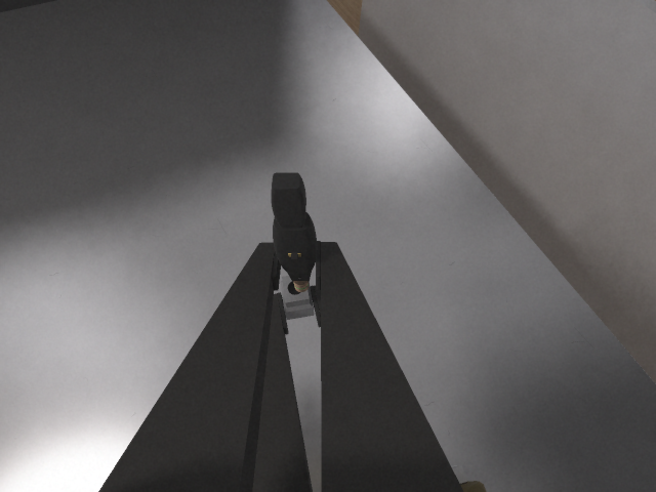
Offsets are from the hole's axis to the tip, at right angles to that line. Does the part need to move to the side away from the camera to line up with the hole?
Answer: Yes
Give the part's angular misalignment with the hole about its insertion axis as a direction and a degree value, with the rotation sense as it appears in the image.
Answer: clockwise 9 deg
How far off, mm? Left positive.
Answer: -3 mm
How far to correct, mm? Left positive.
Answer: 3 mm
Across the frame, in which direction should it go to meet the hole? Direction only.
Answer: left
